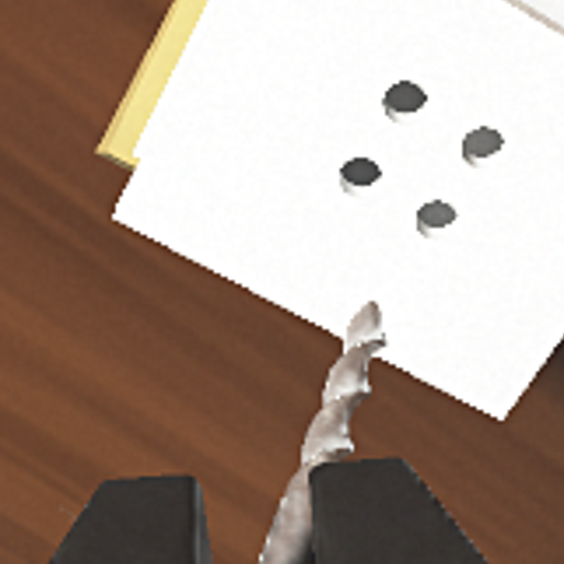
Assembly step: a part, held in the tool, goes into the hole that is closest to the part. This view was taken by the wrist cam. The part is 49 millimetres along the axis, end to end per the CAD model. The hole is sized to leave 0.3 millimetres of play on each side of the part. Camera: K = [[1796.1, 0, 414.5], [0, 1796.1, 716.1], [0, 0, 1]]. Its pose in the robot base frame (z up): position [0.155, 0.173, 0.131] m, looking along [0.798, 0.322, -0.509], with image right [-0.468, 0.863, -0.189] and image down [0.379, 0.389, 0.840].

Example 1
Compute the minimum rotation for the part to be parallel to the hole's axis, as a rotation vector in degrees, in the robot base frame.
[-7, 1, -3]

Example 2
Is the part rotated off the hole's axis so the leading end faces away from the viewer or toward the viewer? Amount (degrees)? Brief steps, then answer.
If it were straight, the part would be seen about 29° from end-on
It's seen about 26° from end-on
Its back end leans 29 - 26 = 3° toward the viewer, so its leading end points away from the viewer
=> 3° away

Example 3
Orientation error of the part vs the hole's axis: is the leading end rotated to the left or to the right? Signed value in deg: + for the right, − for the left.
+7

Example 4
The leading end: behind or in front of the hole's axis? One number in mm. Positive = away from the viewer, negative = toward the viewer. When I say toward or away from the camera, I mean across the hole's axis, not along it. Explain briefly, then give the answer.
Leading end at [373, 319], hole at [360, 178]
Gap along the axis ≈ 24.7 mm
Pushed straight in, it lands at [383, 169]
Its miss has a component of 11.0 px toward the viewer
Scale that way ≈ 11.69 px/mm
Offset = 11.0 / 11.69 = 0.9 mm
=> -0.9

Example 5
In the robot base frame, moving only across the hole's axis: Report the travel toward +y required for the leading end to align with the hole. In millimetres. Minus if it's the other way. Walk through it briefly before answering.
Move to the right ≈ -1.8 mm, along [-0.40, 0.91, -0.15]
Move away from the viewer ≈ 0.9 mm, along [0.85, 0.42, 0.31]
y: -1.8 × 0.91 + 0.9 × 0.42 = -1.3 mm
=> -1.3

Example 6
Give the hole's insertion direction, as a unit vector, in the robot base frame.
[0.34, 0.00, -0.94]

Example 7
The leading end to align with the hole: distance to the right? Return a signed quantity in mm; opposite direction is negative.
-1.8
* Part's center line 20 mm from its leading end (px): [326, 454]
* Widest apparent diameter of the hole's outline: 45 px
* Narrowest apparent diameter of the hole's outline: 42 px
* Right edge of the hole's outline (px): [383, 180]
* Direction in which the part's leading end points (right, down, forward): [0.13, -0.59, 0.80]
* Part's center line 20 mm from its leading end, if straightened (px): [362, 477]
